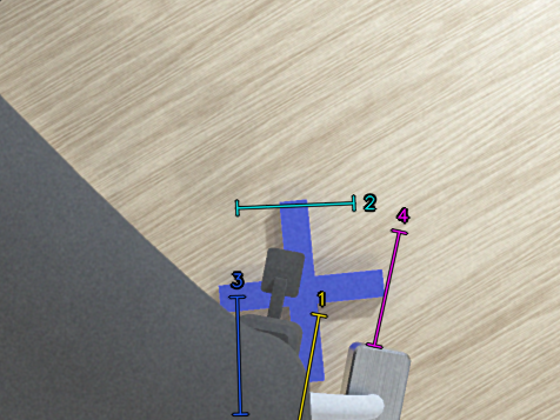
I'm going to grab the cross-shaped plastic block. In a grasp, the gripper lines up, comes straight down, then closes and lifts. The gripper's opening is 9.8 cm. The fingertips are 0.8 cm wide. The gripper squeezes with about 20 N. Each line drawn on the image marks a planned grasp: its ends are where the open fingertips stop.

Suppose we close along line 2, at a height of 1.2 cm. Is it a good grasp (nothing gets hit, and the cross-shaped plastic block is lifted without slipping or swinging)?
Yes
